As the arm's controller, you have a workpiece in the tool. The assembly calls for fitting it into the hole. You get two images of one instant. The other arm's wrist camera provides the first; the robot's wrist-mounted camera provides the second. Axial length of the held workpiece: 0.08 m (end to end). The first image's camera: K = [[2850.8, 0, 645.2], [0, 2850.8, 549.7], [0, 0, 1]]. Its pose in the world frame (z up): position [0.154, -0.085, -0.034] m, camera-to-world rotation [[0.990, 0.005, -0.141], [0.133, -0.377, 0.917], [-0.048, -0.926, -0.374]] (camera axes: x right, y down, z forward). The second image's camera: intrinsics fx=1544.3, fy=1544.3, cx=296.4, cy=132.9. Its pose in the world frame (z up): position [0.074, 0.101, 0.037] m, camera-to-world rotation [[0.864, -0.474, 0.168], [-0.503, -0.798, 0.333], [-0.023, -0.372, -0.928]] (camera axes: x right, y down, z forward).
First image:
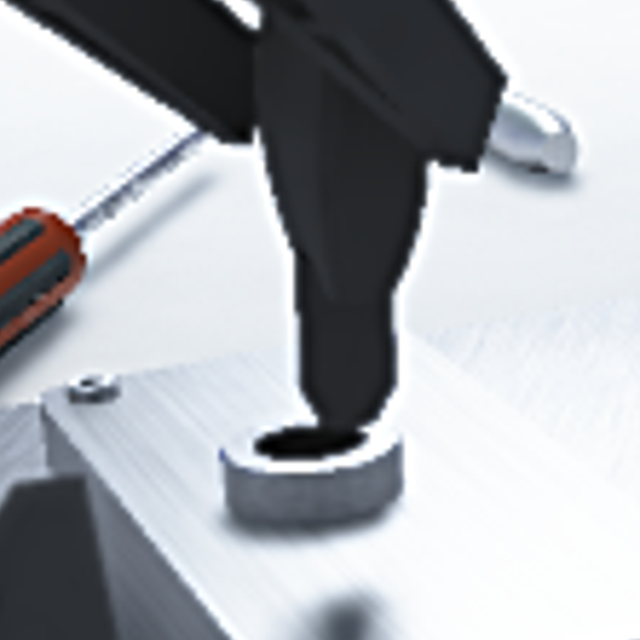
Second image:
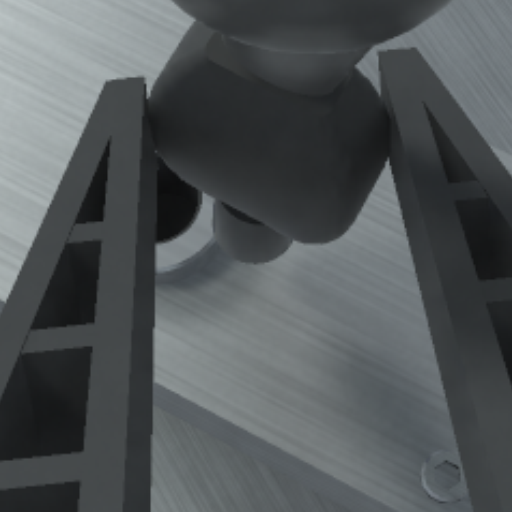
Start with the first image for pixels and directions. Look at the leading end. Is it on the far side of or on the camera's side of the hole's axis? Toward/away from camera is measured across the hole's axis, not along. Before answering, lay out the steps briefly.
The first image: leading end at (348, 416), hole at (310, 442)
The second image: leading end at (253, 232), hole at (152, 197)
Let g be the gap along the axis, d the offset away from the first image's camera, and s the offset to the right in the first image
s ≈ 3.6 mm
In the first image it looks 2.0 mm out along the axis: 0.94 g + 0.33 d = 2.0
In the second image it looks -6.8 mm out along the axis: 0.35 g + 0.84 d + 0.42 s = -6.8
Solving: g = 6.6 mm, d = -12.6 mm
Final answer: camera's side
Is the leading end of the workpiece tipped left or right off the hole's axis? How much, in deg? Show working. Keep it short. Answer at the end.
Leading end at (348, 416)
20 mm back along its center line: (343, 203)
If it were straight, that would be at (327, 199)
The difference has a component of 14.8 px right
At about 11.61 px/mm, that's 14.8 / 11.61 = 1.3 mm
Its upper end leans asin(1.3 / 20) = 4° that way, so its leading end points left
Final answer: 4° left
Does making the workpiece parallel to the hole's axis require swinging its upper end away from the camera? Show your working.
Leading end at (348, 416)
20 mm back along its center line: (343, 203)
If it were straight, that would be at (327, 199)
The difference has a component of 4.2 px towards the camera
At about 2.94 px/mm, that's 4.2 / 2.94 = 1.4 mm
Its upper end leans asin(1.4 / 20) = 4° that way, so its leading end points away from the camera
Final answer: yes
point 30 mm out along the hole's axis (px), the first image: (280, 129)
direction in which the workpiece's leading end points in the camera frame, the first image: [-0.02, 0.90, 0.43]
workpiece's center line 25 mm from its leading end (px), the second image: (266, 147)
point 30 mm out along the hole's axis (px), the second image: (117, 89)
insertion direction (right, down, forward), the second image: [0.02, 0.37, 0.93]
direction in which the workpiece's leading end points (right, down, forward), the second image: [-0.07, 0.37, 0.93]
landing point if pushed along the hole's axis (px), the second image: (256, 250)
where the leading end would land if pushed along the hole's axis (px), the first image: (354, 484)
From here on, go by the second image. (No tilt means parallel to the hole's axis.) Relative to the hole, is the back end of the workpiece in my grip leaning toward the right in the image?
Yes
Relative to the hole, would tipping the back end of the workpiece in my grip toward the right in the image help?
No
